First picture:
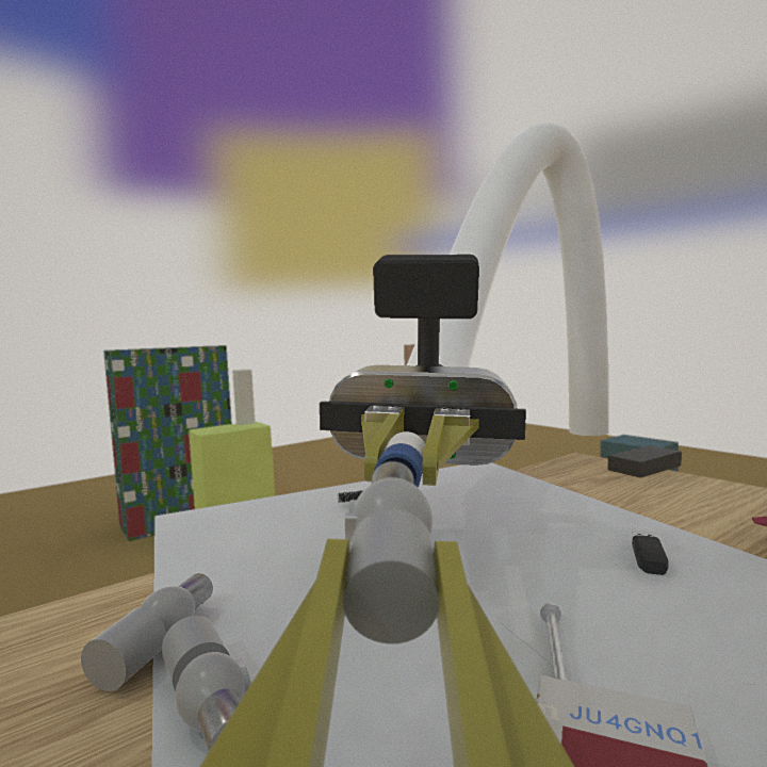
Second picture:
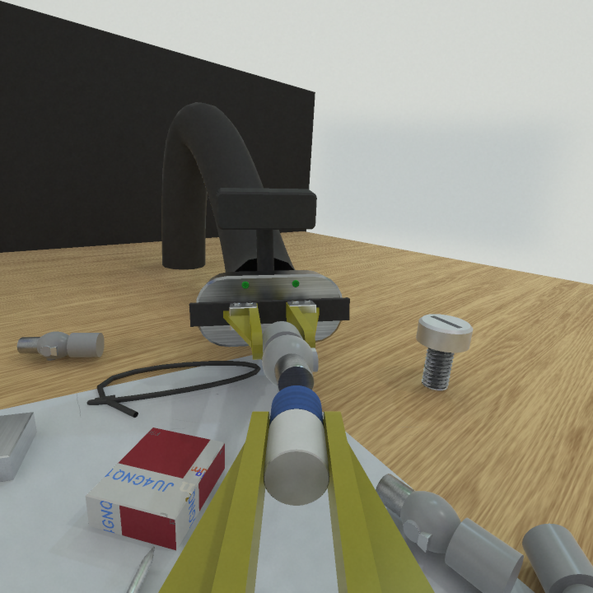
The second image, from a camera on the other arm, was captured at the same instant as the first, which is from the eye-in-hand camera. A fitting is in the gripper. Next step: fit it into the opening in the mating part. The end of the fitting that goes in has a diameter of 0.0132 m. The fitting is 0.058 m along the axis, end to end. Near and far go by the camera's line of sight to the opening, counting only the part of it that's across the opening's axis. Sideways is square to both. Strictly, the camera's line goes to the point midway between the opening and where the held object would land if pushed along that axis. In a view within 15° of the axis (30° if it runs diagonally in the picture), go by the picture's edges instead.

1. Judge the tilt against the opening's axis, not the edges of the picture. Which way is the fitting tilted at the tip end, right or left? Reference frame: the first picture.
Left
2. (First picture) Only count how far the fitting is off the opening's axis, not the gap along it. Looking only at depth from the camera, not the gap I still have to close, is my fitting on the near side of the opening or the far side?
It's on the near side.
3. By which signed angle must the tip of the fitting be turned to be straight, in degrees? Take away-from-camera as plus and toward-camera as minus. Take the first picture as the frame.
+3°
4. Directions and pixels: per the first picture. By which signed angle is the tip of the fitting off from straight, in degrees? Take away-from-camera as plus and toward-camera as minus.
-3°
